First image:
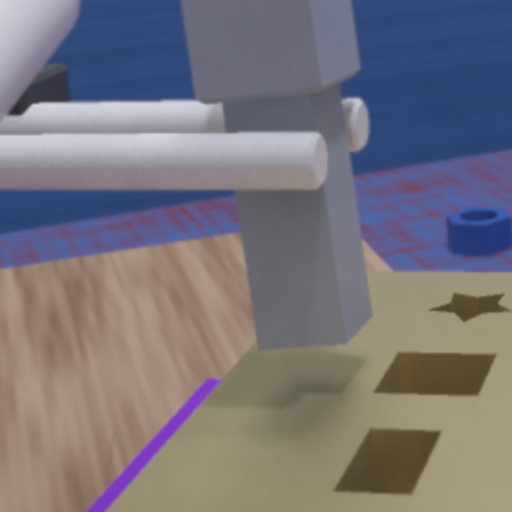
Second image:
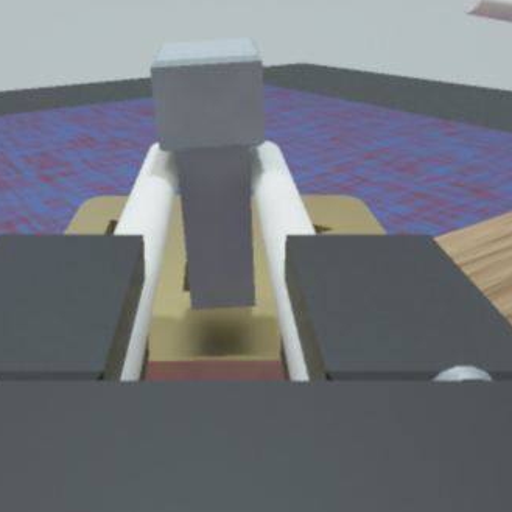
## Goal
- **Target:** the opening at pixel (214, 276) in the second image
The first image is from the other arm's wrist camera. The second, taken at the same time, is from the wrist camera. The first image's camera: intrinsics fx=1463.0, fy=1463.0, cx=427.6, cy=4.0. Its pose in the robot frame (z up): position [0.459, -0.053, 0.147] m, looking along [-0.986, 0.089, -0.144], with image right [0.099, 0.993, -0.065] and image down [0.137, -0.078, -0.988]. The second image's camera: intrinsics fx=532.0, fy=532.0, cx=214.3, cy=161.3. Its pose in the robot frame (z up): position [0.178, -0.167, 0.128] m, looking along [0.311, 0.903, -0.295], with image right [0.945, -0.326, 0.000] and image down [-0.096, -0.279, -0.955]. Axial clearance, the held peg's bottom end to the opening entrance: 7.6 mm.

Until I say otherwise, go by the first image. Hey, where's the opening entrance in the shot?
[436, 373]

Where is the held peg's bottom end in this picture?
[316, 332]

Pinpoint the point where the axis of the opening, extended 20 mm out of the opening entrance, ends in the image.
[428, 259]

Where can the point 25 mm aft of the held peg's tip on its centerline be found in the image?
[295, 188]

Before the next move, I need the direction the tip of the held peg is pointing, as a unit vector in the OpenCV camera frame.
[0.14, 0.99, 0.06]

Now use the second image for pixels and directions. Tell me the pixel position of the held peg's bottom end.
[222, 288]

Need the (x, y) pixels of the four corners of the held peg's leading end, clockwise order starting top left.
[193, 272], [251, 269], [255, 306], [191, 309]

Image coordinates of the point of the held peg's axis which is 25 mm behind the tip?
[216, 201]

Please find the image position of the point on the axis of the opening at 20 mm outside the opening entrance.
[214, 213]

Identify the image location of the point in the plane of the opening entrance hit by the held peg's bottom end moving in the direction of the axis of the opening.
[222, 314]

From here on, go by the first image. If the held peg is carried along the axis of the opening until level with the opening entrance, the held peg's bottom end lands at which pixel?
[320, 374]

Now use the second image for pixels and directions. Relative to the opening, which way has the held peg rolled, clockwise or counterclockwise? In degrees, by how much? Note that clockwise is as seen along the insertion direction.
Clockwise, 1 degree

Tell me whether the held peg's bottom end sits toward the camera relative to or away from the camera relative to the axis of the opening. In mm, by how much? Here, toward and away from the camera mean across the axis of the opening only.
Toward, 19.9 mm

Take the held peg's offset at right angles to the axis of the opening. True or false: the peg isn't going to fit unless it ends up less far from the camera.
False

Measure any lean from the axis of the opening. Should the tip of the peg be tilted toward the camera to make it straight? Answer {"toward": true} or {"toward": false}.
{"toward": true}

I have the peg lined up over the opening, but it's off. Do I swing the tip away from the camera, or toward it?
Toward the camera.

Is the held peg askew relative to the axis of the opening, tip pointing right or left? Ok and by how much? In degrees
Right, 4 degrees
